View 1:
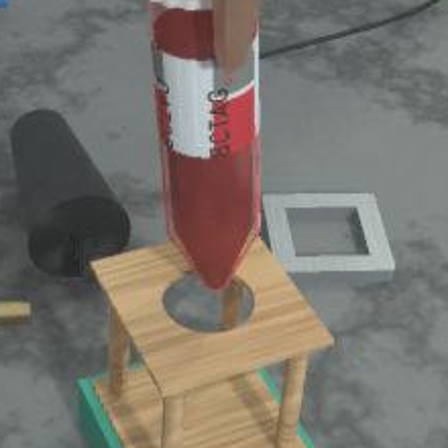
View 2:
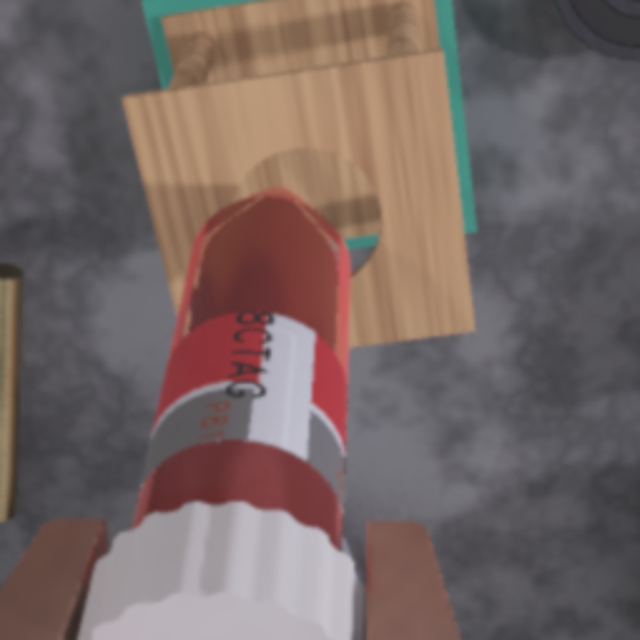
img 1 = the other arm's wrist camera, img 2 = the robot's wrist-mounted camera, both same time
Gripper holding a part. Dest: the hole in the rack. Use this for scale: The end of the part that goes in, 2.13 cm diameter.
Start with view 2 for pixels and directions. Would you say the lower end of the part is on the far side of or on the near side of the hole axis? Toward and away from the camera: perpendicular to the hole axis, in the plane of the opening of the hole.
Near side
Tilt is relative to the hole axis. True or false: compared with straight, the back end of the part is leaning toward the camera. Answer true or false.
false
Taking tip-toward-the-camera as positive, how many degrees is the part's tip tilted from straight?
5.4 degrees
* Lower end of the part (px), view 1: (215, 284)
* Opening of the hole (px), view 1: (208, 299)
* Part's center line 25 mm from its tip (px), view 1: (212, 205)
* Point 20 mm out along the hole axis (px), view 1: (213, 235)
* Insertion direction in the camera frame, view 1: [-0.04, 0.76, 0.65]
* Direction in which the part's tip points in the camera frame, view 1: [0.05, 0.74, 0.67]
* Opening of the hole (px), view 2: (306, 221)
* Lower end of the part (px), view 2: (278, 202)
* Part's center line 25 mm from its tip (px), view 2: (267, 292)
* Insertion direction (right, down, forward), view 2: [0.00, -0.56, 0.83]
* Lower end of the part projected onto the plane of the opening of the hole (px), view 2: (278, 201)
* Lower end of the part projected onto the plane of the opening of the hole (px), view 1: (215, 286)
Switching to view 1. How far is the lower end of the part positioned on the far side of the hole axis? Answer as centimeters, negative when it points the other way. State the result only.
0.47
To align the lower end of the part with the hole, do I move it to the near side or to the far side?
Near side
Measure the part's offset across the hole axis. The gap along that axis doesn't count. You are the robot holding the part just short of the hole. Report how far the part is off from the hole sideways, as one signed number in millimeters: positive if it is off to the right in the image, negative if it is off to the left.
+1.5 mm
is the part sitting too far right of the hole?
yes
